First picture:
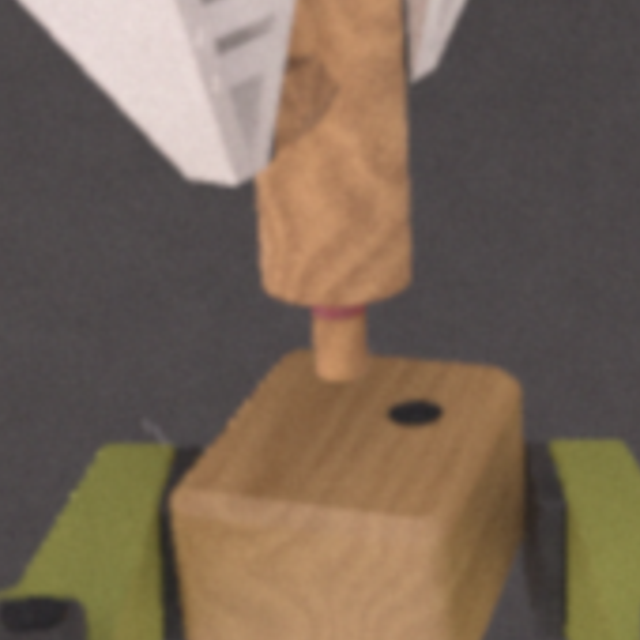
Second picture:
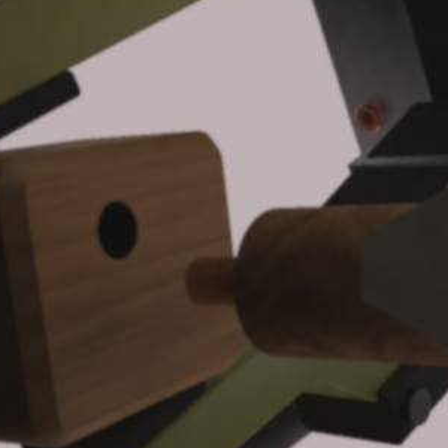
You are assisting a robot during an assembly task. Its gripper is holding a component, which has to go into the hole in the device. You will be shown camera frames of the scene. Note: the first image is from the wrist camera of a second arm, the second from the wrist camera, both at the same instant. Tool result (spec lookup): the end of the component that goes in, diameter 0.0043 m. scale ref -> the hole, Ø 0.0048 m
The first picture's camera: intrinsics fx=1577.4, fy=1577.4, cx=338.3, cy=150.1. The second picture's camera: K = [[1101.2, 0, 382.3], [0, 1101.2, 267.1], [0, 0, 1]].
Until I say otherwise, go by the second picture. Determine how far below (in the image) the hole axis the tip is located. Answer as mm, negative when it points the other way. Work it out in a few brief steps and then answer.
Tip at (200, 281), hole at (118, 230)
Gap along the axis ≈ 5.3 mm
Pushed straight in, it lands at (152, 281)
Its miss has a component of 50.9 px down in the image
Scale that way ≈ 11.56 px/mm
Offset = 50.9 / 11.56 = 4.4 mm
So: 4.4

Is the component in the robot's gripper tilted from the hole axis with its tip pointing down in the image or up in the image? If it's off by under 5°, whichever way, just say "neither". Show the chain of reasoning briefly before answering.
Tip at (200, 281)
10 mm back along its center line: (296, 282)
If it were straight, that would be at (299, 282)
The difference has a component of 0.1 px down in the image
At about 12.26 px/mm, that's 0.1 / 12.26 = 0.0 mm
Its rear end leans asin(0.0 / 10) = 0° that way
So: neither

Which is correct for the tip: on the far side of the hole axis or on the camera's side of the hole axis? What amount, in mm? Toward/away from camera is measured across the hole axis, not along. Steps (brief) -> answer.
The second picture: tip at (200, 281), hole at (118, 230)
The first picture: tip at (341, 370), hole at (415, 413)
Let g be the gap along the axis, d the offset away from the second picture's camera, and s the offset downward in the second picture
s ≈ 4.4 mm
In the second picture it looks 6.8 mm out along the axis: 0.75 g + 0.66 d - 0.02 s = 6.8
In the first picture it looks 3.9 mm out along the axis: 0.88 g - 0.42 d + 0.23 s = 3.9
Solving: g = 5.4 mm, d = 4.3 mm
So: far side, 4.3 mm

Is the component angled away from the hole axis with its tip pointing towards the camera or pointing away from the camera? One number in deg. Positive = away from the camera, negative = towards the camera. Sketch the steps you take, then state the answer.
Tip at (200, 281)
10 mm back along its center line: (296, 282)
If it were straight, that would be at (299, 282)
The difference has a component of 3.0 px towards the camera
At about 6.63 px/mm, that's 3.0 / 6.63 = 0.5 mm
Its rear end leans asin(0.5 / 10) = 3° that way, so its tip points away from the camera
So: 3
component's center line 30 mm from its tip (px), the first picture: (324, 21)
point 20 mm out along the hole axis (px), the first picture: (402, 196)
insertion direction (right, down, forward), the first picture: [0.07, 0.94, 0.32]
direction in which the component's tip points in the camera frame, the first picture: [0.05, 0.96, 0.29]
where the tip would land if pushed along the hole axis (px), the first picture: (346, 426)
